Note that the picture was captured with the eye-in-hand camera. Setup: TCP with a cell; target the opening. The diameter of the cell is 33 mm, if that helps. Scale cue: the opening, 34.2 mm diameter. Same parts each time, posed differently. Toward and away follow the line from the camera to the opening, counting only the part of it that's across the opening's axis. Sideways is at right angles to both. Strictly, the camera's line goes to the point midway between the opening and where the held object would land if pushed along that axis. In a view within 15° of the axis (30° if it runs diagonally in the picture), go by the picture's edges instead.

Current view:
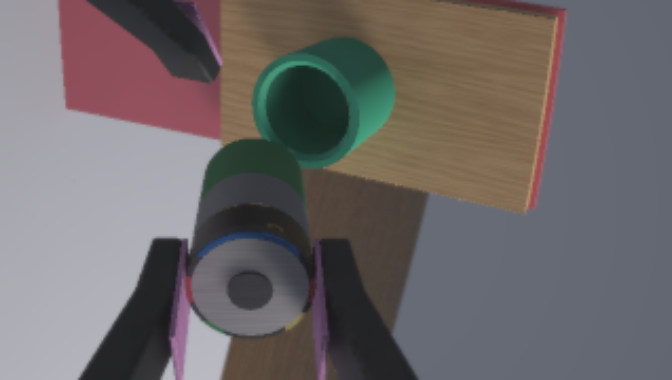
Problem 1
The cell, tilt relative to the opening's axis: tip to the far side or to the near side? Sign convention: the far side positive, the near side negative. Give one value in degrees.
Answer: 23
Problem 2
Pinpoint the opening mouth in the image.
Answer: (303, 112)

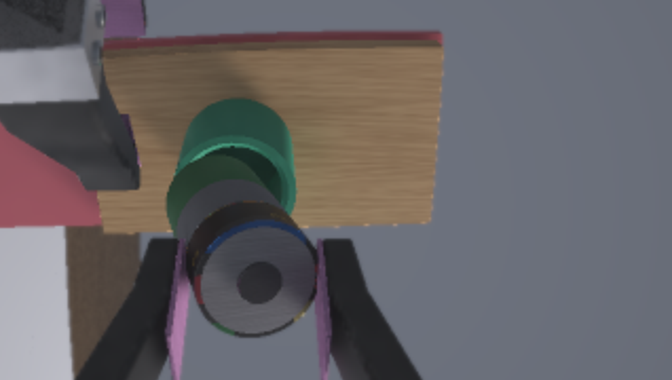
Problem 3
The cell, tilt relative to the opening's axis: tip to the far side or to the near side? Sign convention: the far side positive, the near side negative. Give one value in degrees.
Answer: 10
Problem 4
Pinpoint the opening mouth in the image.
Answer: (234, 193)

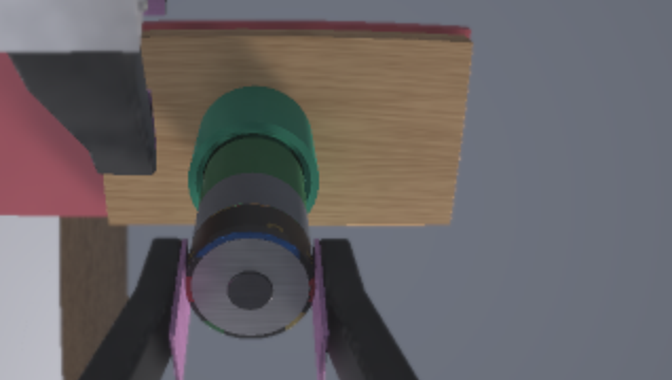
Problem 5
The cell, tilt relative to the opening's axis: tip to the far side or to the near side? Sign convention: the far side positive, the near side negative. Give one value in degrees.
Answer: 0
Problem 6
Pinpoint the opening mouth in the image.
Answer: (253, 183)
